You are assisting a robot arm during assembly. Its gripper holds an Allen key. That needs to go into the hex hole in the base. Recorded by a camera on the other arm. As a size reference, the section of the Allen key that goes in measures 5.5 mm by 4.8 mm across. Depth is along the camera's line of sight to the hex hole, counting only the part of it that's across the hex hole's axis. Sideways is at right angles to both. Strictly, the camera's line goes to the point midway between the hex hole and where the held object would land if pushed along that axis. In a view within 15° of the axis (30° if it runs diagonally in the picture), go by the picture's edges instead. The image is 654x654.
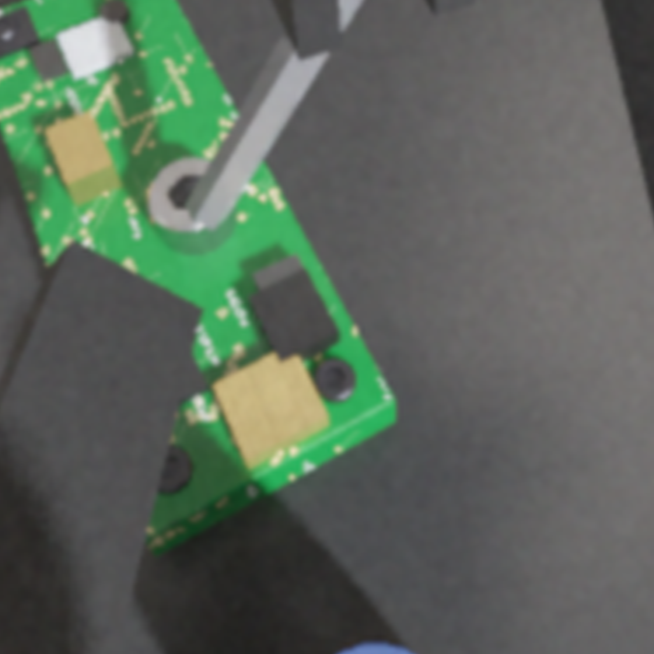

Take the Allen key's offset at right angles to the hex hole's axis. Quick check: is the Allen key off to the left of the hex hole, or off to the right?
It's off to the right.
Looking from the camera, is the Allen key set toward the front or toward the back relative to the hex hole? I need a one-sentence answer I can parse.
It is set toward the front.
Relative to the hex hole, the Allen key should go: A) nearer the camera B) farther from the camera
B
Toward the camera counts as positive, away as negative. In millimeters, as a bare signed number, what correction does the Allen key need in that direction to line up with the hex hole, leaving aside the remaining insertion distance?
-7
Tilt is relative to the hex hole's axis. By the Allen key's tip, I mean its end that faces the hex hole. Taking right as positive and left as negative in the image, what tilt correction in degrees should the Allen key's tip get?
27°
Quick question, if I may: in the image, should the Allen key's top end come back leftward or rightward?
It should come back 27° leftward.
